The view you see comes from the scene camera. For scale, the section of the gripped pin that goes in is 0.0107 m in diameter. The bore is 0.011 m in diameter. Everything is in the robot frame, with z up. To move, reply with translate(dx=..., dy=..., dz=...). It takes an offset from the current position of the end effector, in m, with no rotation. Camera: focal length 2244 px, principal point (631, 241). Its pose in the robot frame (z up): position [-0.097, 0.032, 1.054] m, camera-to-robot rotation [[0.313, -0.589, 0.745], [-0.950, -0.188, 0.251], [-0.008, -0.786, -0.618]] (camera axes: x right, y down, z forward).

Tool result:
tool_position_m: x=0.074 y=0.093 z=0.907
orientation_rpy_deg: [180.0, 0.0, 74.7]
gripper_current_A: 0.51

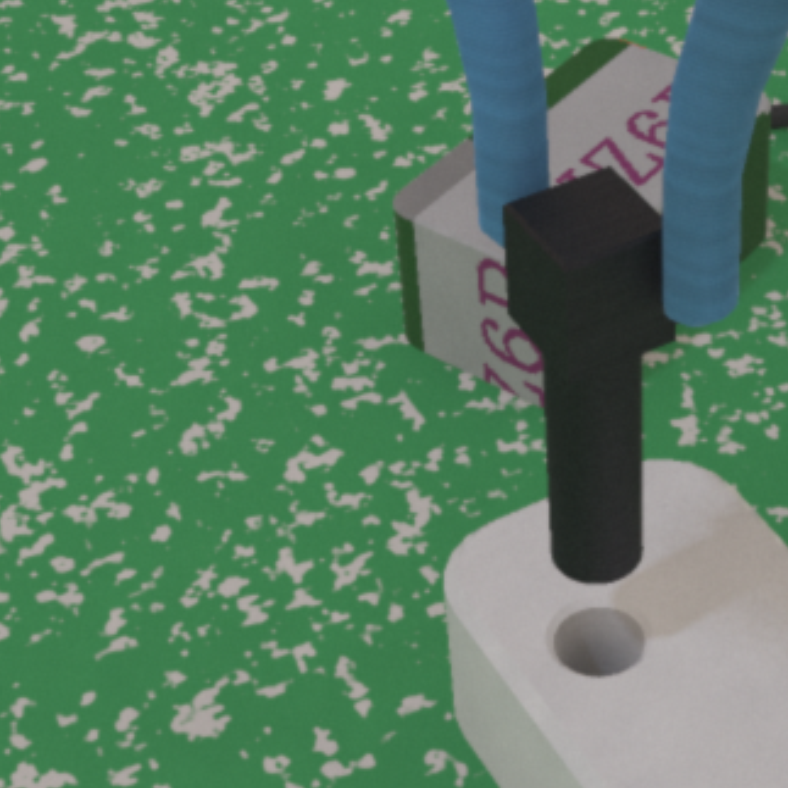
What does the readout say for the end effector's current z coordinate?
0.907
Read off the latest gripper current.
0.51 A
